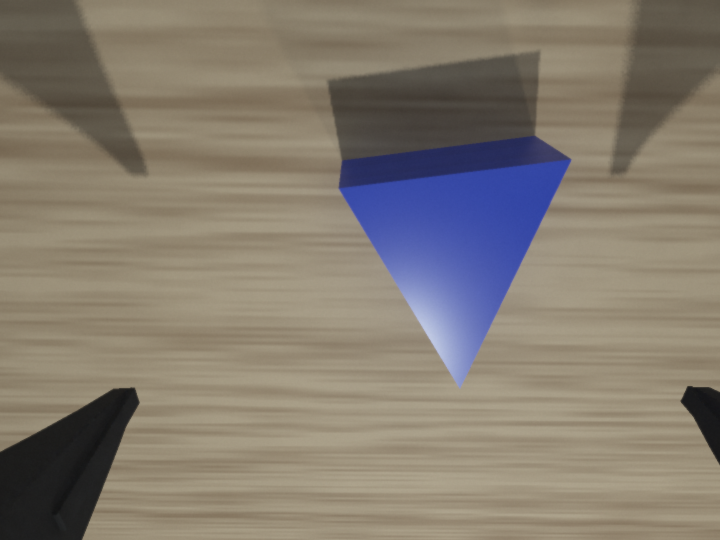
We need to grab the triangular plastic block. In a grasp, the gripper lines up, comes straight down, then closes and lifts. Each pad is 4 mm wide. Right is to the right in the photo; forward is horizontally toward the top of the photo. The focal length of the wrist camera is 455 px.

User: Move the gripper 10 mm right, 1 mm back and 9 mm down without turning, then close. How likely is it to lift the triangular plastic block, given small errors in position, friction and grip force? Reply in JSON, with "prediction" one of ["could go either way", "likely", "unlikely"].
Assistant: {"prediction": "unlikely"}

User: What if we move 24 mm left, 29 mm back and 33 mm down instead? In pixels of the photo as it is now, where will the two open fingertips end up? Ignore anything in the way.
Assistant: (127, 388) and (494, 387)

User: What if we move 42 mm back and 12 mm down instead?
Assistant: (195, 484) and (599, 483)
